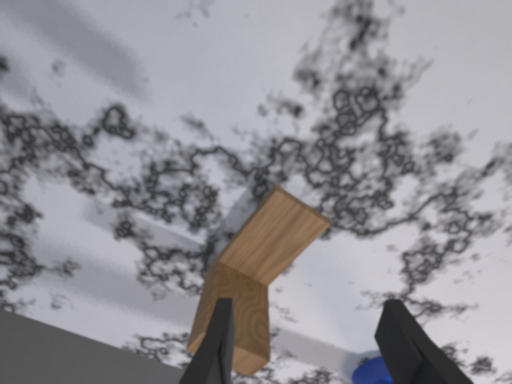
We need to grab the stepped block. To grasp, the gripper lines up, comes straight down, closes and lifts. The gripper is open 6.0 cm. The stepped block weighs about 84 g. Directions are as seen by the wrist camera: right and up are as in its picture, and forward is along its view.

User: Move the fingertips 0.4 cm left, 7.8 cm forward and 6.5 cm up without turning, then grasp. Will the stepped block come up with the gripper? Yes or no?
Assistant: No
